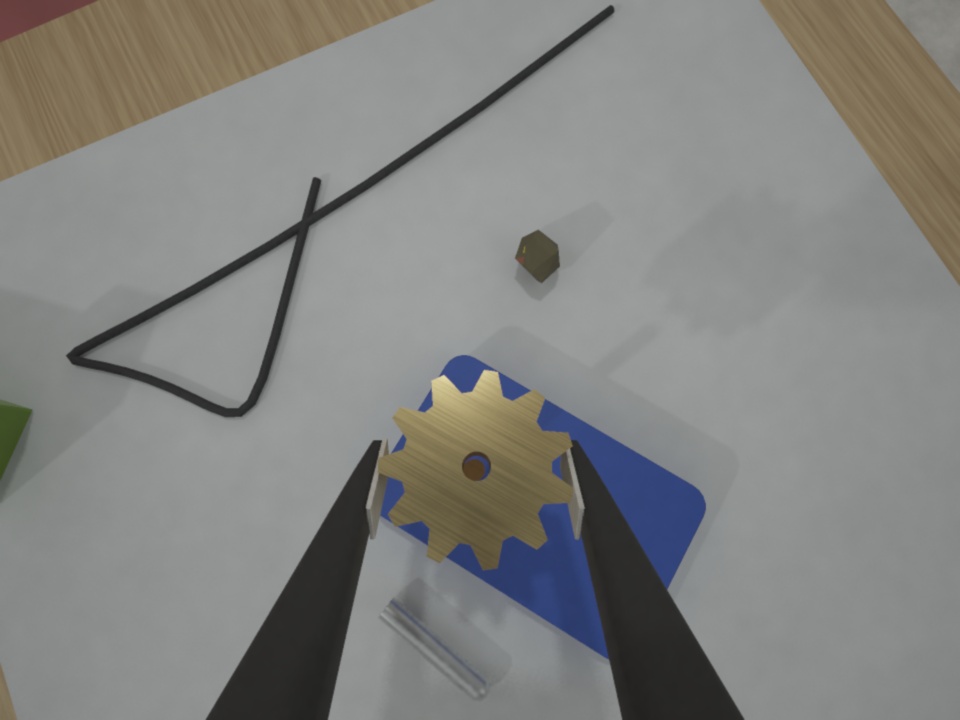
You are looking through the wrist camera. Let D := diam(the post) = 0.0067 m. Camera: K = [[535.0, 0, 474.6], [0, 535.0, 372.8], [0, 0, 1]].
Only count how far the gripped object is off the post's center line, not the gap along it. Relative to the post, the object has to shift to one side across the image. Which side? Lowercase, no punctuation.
left
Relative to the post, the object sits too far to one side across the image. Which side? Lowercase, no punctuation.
right
